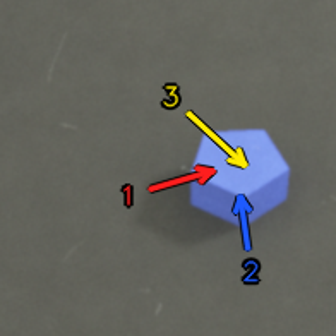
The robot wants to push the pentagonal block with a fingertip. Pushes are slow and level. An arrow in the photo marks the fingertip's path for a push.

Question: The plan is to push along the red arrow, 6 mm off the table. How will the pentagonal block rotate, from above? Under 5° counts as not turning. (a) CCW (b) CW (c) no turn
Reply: b

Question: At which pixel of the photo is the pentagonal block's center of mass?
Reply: (237, 175)

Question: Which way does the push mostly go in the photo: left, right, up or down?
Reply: right
